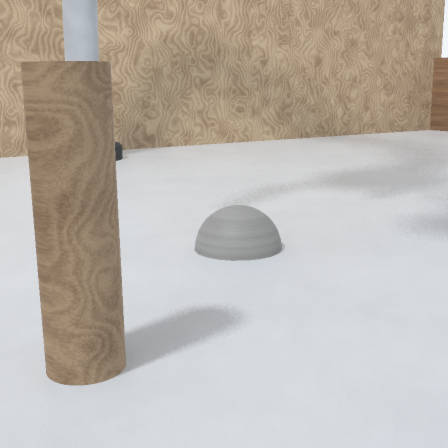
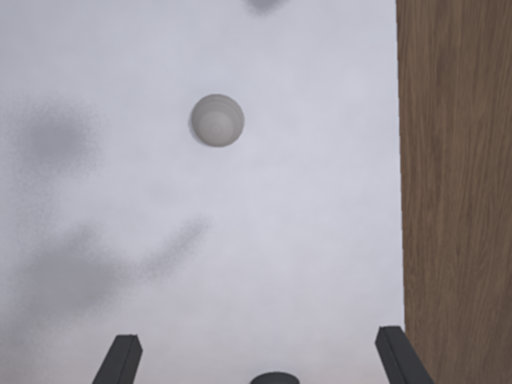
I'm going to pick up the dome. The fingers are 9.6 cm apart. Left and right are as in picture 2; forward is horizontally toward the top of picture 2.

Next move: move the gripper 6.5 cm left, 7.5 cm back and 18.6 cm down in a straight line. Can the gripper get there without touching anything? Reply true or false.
true
